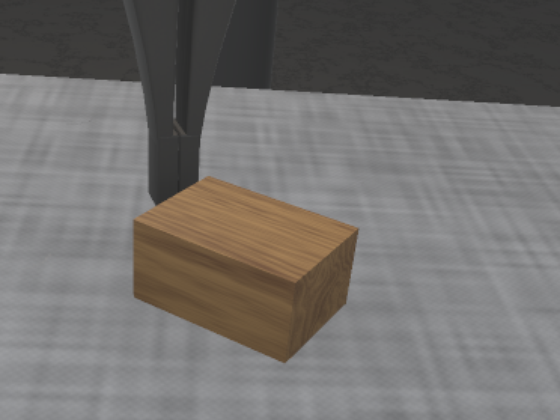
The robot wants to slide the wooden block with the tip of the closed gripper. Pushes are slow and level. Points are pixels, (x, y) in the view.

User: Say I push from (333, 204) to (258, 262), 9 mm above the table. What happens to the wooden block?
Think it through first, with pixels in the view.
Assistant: In the view, it goes mostly left.
The center of mass is at (244, 263). Projected to the push's height, it's at (243, 275).
The push's line passes through the center of mass.
Pushing left, through the center of mass, slides it with almost no turn.
Answer: It slides along with almost no turn.
